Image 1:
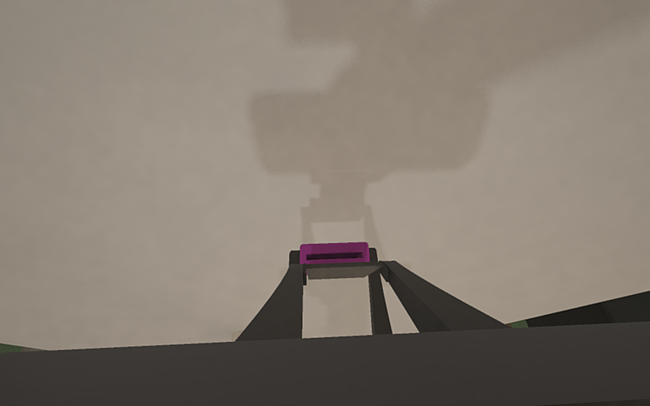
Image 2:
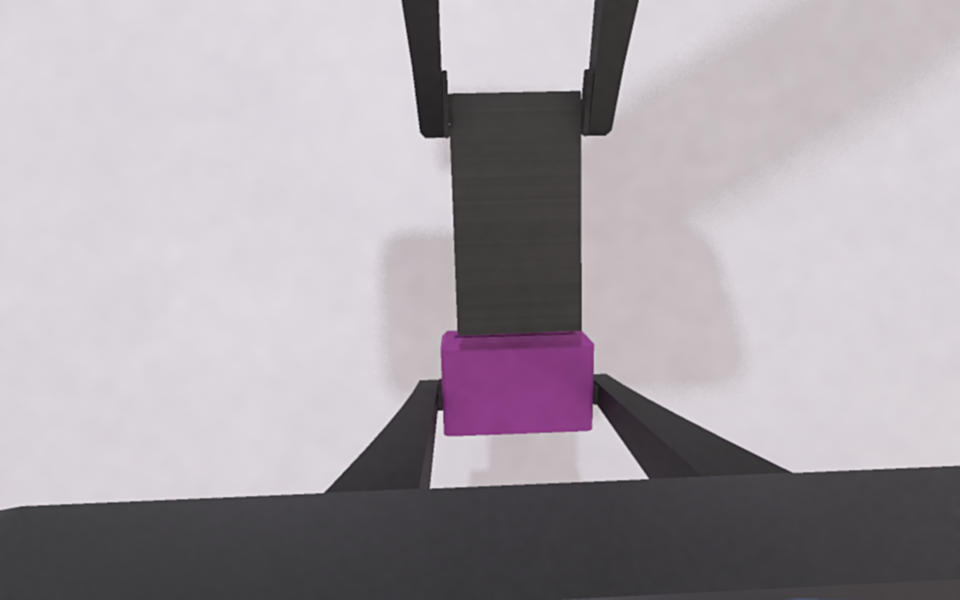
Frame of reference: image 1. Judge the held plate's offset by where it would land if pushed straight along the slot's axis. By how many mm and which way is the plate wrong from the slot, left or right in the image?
0.7 mm right

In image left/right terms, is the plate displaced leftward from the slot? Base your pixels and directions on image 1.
No

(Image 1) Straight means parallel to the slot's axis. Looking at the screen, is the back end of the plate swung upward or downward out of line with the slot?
upward

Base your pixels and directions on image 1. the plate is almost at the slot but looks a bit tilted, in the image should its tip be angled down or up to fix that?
its tip should be angled up.

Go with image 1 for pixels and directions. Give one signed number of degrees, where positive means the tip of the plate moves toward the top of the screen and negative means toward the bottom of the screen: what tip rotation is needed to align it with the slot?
3.1

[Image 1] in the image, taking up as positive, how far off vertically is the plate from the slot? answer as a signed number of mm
-15.2 mm
